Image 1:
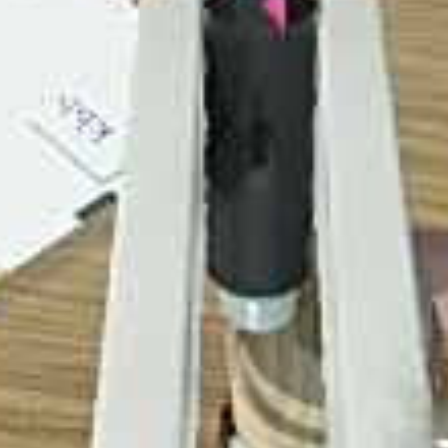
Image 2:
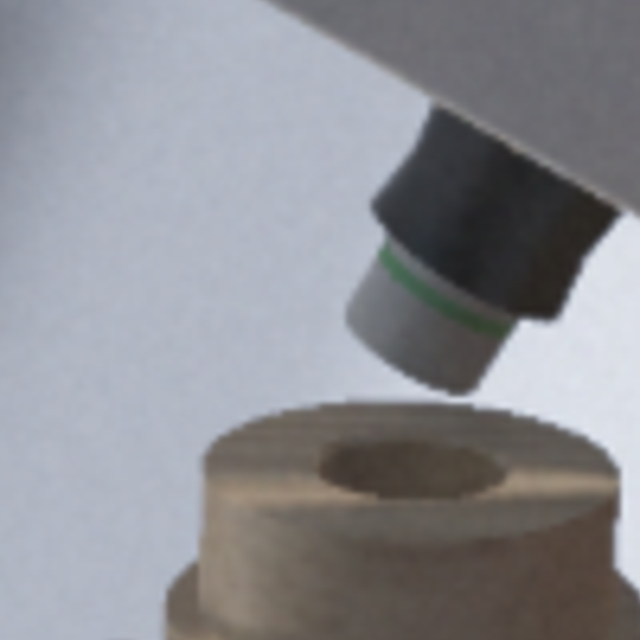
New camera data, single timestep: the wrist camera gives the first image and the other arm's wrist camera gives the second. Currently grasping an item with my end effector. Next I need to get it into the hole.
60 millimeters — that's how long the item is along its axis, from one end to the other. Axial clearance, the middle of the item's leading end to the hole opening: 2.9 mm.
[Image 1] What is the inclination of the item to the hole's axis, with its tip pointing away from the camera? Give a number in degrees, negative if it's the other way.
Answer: -29

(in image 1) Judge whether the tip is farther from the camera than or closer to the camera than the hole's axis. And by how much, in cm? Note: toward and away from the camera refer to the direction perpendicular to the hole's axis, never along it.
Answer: 0.03 cm closer

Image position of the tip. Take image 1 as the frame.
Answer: x=259, y=307

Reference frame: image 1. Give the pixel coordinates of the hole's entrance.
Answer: x=335, y=315

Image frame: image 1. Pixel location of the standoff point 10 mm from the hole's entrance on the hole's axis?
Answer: x=337, y=274

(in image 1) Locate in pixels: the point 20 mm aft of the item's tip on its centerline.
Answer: x=260, y=132

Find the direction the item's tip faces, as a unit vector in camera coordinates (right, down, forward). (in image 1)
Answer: [0.01, 0.90, 0.44]

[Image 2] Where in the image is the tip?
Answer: x=407, y=353

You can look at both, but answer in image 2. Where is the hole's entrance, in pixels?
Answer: x=411, y=464

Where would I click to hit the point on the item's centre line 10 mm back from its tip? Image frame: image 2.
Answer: x=517, y=175

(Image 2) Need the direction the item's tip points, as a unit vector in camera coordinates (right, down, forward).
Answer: [-0.51, 0.85, 0.11]

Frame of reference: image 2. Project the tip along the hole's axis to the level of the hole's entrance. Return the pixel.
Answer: x=406, y=412

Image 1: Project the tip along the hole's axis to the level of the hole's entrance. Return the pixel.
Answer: x=260, y=318
